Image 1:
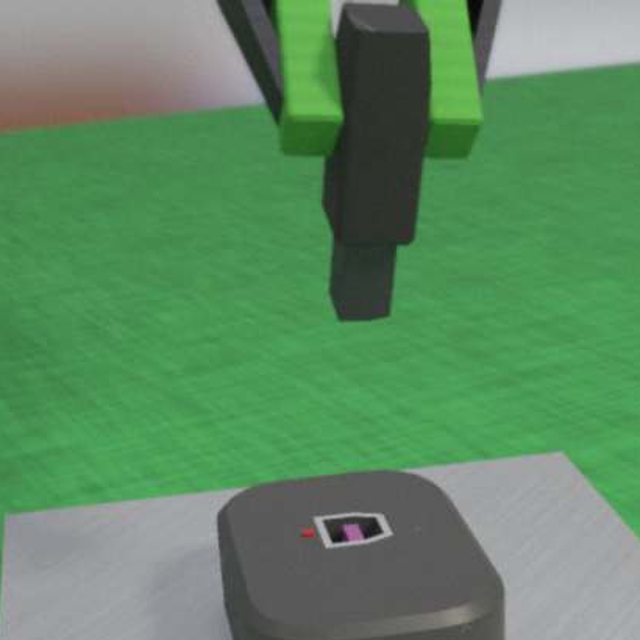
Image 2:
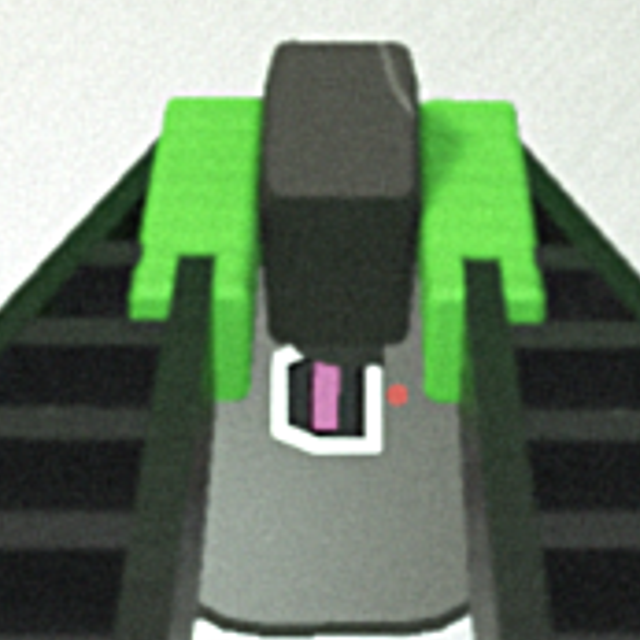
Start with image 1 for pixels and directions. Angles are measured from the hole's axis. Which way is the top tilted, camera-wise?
Toward the camera.
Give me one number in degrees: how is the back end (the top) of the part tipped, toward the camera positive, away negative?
+11°
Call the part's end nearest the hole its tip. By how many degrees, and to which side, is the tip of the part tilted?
7° to the left
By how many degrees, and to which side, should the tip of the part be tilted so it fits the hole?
7° to the right
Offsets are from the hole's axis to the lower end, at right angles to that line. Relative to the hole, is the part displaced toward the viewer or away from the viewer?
Toward the viewer
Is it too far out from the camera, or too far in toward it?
Too far in toward the camera, 3 mm.
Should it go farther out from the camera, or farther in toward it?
Farther out from the camera, 3 mm.
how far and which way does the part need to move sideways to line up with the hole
2 mm left
